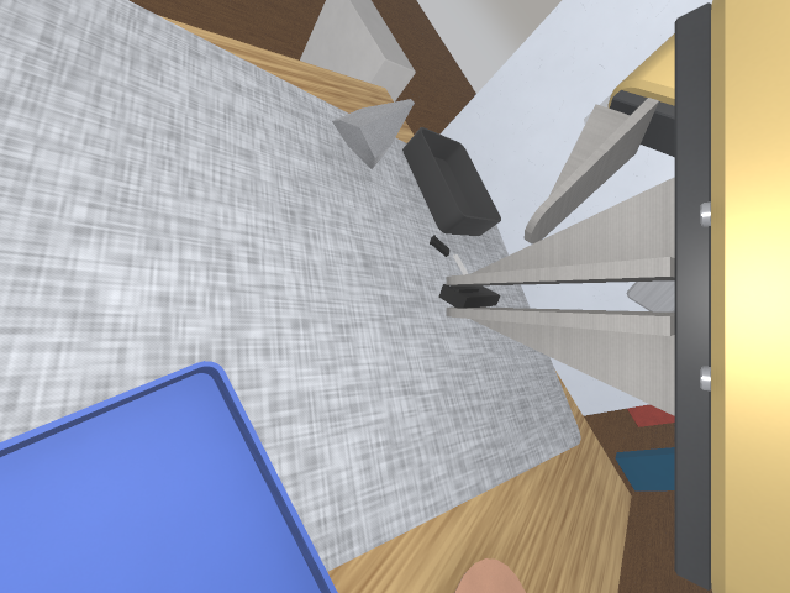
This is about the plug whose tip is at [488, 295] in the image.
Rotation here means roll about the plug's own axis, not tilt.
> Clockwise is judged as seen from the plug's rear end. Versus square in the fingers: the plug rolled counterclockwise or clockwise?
Clockwise

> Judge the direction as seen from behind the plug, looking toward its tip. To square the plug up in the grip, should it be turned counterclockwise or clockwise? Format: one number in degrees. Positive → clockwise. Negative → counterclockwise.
-26
